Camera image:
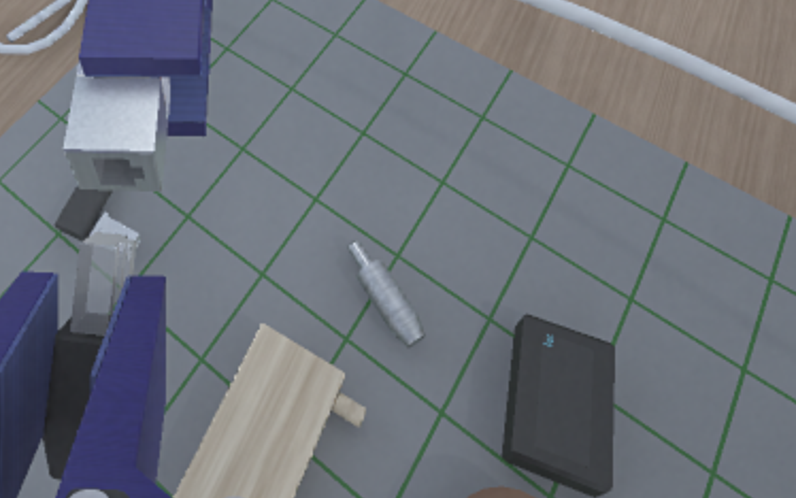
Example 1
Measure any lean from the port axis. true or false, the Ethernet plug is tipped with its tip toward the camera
true
